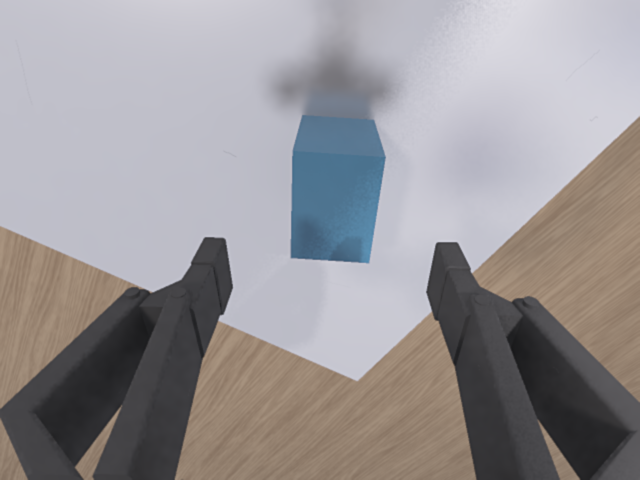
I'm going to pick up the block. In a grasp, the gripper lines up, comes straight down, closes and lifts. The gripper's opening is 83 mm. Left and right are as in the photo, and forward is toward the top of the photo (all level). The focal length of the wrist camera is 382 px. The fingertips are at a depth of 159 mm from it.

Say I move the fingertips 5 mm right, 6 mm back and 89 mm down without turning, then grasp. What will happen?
It's held firmly, and lifts cleanly.

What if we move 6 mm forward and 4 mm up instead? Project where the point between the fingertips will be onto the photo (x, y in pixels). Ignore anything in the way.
(329, 260)

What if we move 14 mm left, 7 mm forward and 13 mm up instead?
(293, 271)
